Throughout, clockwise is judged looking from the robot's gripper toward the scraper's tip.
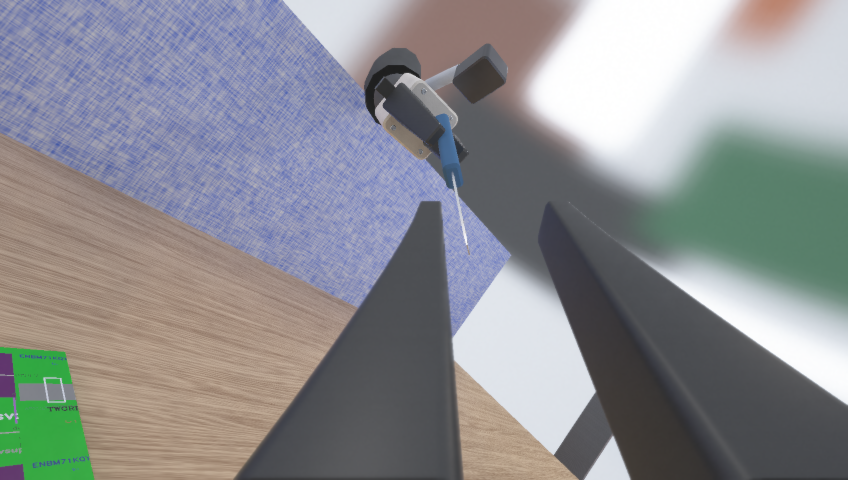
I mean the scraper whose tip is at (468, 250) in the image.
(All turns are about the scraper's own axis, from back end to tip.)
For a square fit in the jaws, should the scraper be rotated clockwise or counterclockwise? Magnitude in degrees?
30° clockwise
